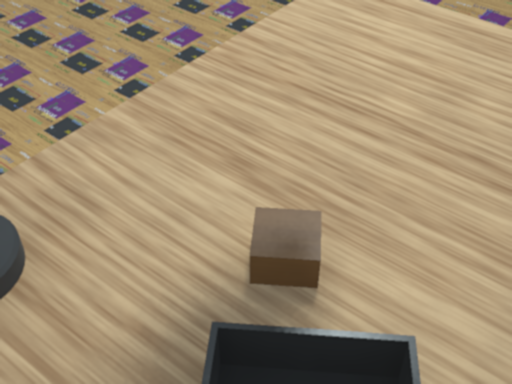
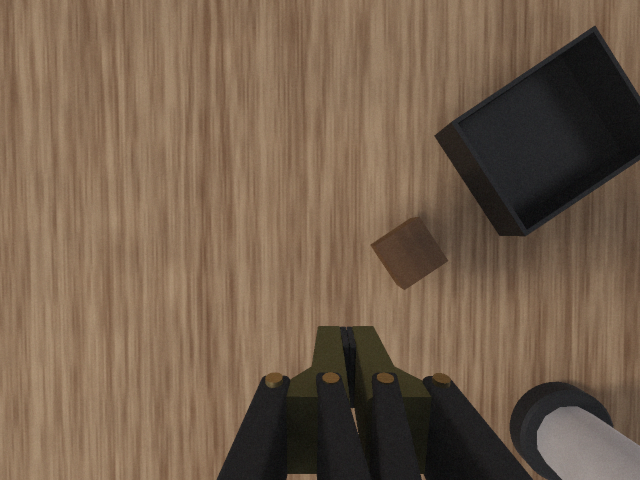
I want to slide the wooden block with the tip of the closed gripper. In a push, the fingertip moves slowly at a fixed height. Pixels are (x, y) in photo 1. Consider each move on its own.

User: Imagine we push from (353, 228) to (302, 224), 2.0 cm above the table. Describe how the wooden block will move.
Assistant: It slides, and turns counterclockwise by about 40° (seen from above).

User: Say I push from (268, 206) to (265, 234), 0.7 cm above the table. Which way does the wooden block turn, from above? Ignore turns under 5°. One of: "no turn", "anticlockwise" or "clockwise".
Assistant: anticlockwise

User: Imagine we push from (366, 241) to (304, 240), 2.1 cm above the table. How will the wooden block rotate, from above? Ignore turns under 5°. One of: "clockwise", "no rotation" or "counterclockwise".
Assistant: no rotation
